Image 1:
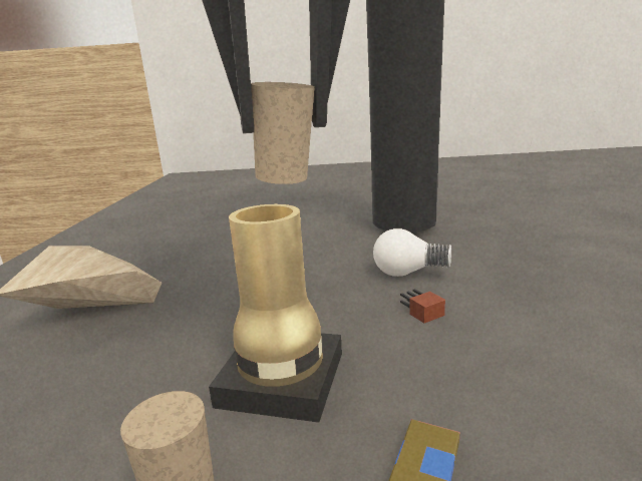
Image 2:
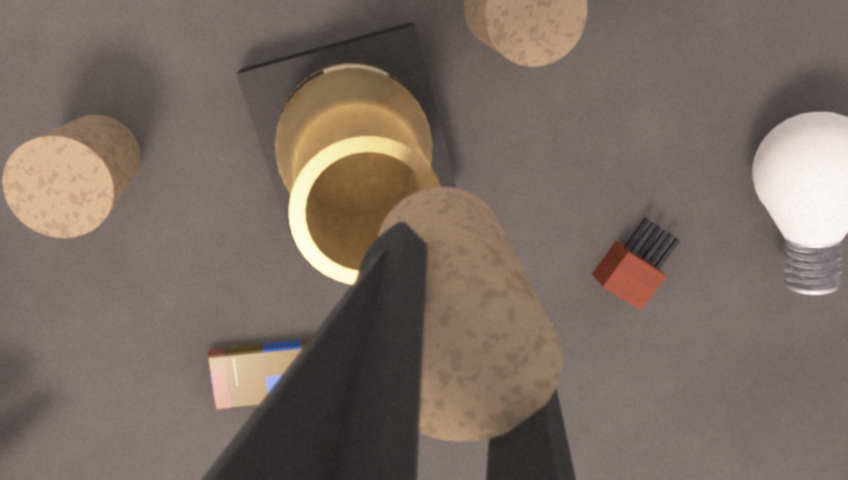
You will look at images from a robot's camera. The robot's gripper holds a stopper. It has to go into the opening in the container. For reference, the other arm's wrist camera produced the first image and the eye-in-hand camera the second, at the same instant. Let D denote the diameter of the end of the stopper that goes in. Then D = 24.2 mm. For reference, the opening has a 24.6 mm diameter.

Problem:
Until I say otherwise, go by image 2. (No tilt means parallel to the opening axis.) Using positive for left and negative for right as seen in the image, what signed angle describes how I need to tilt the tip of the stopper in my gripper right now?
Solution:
4°
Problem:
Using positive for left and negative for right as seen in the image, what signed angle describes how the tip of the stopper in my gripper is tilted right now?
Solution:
-4°
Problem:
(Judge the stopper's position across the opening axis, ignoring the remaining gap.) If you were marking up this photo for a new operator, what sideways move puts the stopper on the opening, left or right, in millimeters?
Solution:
Left, 11.0 mm
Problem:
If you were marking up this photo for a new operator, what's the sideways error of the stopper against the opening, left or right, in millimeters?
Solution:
Right, 11.0 mm
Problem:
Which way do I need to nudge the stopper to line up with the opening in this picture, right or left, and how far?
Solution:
Left, 11.0 mm
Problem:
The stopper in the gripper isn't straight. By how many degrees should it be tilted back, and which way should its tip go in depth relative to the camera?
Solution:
7°, tip away from the camera
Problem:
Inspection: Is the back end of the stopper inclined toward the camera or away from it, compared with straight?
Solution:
The back end is inclined 7° away from the camera.
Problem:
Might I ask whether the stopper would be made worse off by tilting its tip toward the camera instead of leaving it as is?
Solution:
Yes
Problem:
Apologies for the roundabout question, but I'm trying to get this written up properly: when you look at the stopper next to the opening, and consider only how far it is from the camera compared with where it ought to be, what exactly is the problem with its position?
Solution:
It's too far from the camera
